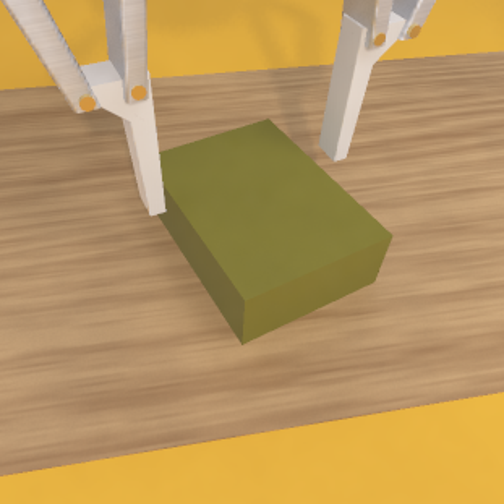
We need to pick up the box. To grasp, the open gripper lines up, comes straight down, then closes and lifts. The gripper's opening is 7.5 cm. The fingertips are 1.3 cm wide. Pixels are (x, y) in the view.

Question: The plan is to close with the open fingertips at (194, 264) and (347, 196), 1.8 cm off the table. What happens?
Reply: It's held firmly, and lifts cleanly.
